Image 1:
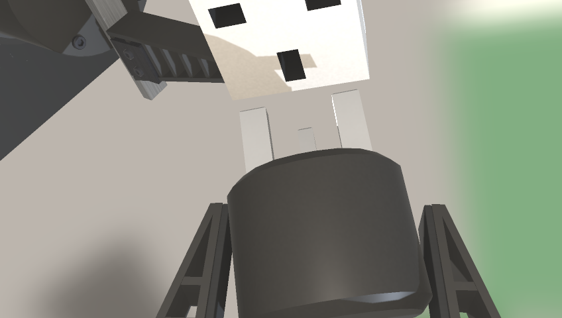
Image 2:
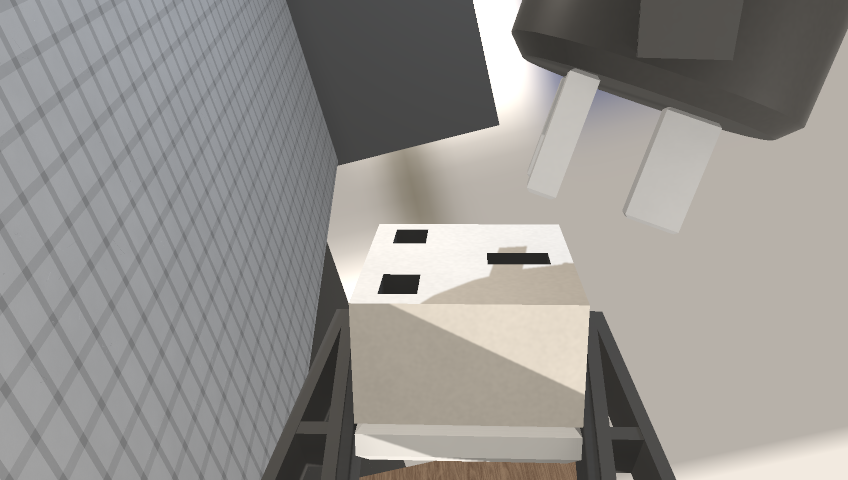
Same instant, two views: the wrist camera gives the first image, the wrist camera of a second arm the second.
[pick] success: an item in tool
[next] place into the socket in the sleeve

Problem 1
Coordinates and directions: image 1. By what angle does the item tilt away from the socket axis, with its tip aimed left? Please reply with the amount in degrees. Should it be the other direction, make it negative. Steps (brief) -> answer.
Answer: Tip at (303, 121)
30 mm back along its center line: (322, 235)
If it were straight, that would be at (298, 219)
The difference has a component of 26.6 px right
At about 4.49 px/mm, that's 26.6 / 4.49 = 5.9 mm
Its rear end leans asin(5.9 / 30) = 11° that way, so its tip points left
Final answer: +11
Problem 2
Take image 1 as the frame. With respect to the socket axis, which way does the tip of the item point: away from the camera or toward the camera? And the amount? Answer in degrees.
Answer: toward, 17°
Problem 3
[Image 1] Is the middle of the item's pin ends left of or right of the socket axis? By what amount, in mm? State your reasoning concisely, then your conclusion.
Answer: Tip at (303, 121), socket at (284, 41)
Gap along the axis ≈ 7.9 mm
Pushed straight in, it lands at (304, 100)
Its miss has a component of 23.7 px right
Scale that way ≈ 3.99 px/mm
Offset = 23.7 / 3.99 = 5.9 mm
Final answer: right, 5.9 mm
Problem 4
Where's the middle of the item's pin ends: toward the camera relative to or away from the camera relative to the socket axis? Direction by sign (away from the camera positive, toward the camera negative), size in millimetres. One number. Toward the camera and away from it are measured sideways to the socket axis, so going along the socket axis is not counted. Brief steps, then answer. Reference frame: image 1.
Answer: Image 1: tip at (303, 121), socket at (284, 41)
Image 2: tip at (599, 207), socket at (468, 258)
Let g be the gap along the axis, d the offset away from image 1's camera, and s the offset to the right in image 1
s ≈ 5.9 mm
In image 1 it looks 19.3 mm out along the axis: 0.59 g + 0.81 d - 0.03 s = 19.3
In image 2 it looks 7.6 mm out along the axis: 0.95 g - 0.09 d + 0.31 s = 7.6
Solving: g = 7.8 mm, d = 18.4 mm
Final answer: +18.4
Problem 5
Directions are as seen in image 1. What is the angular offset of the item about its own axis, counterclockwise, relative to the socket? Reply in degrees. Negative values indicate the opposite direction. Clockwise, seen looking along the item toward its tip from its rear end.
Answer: -6
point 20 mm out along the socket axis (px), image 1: (278, 98)
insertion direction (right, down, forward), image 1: [0.06, -0.75, 0.66]
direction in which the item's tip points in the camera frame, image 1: [-0.13, -0.91, 0.40]
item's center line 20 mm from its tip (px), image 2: (651, 76)
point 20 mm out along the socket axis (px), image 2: (468, 126)
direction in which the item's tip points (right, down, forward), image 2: [-0.32, 0.93, 0.20]
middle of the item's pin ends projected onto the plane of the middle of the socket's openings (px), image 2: (596, 257)
